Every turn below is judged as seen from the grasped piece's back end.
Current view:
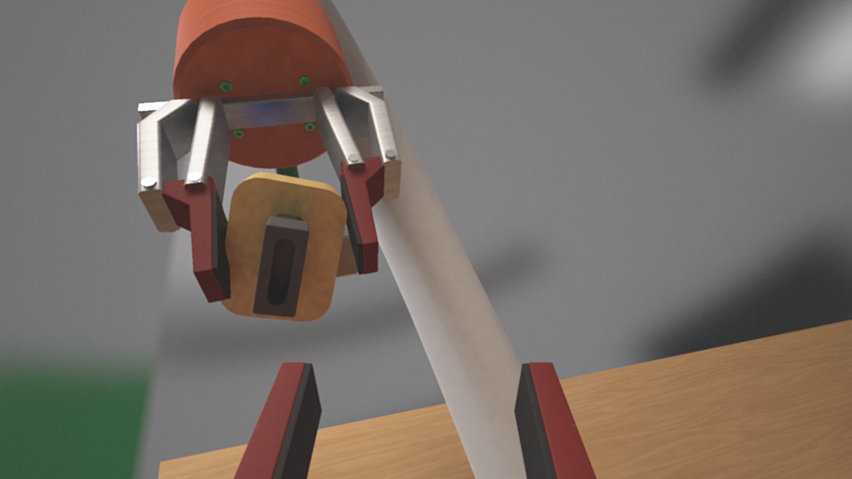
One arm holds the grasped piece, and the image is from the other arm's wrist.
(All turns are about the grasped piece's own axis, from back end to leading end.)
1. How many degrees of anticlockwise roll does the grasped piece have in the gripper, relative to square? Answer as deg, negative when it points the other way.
+18

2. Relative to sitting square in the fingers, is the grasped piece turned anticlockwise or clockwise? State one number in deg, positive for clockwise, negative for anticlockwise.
-18
